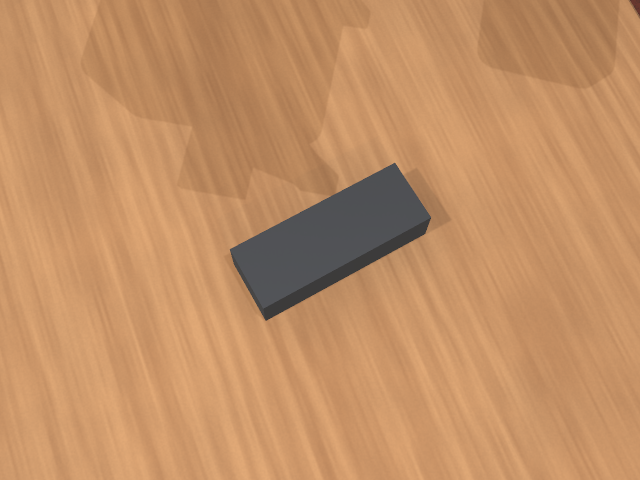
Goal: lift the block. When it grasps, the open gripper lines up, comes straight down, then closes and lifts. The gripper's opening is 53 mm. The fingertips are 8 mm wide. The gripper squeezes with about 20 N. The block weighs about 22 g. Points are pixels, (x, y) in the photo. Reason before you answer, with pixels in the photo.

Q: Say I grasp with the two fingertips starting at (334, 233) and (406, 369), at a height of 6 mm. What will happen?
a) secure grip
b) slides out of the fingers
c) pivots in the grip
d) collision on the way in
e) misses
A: Way in: a finger hits the block at (346, 216).
Answer: d
